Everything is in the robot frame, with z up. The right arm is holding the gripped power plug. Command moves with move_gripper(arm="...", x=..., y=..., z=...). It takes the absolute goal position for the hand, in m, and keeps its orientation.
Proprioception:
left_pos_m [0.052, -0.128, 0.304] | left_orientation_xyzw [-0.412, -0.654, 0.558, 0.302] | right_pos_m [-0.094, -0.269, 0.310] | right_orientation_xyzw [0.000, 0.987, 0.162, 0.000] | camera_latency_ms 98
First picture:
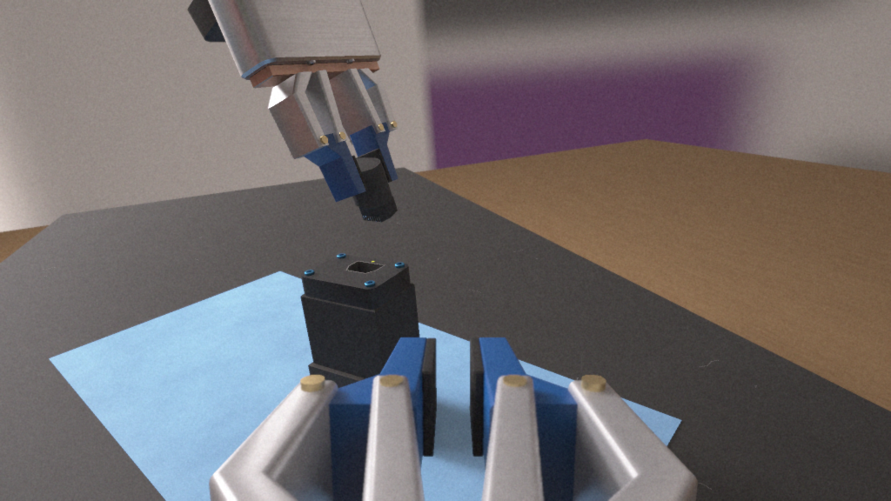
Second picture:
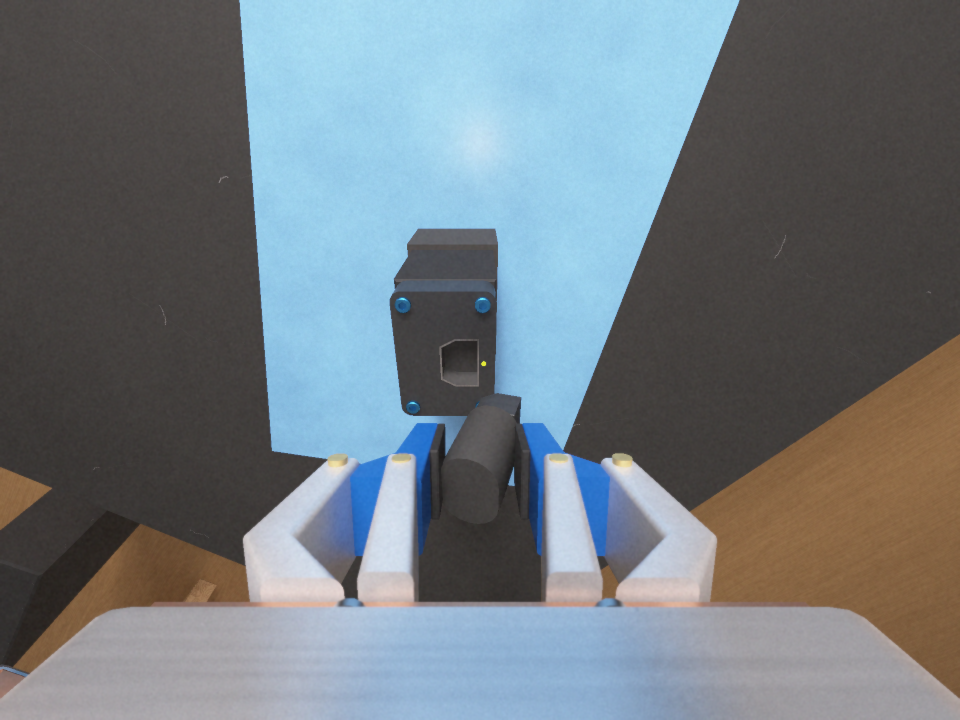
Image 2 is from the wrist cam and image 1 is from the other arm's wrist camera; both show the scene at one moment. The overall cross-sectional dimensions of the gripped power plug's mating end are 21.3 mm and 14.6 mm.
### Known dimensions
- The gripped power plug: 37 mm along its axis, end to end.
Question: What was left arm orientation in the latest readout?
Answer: [-0.412, -0.654, 0.558, 0.302]
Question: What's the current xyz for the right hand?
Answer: [-0.094, -0.269, 0.310]
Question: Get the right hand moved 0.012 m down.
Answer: move_gripper(arm="right", x=-0.094, y=-0.269, z=0.298)
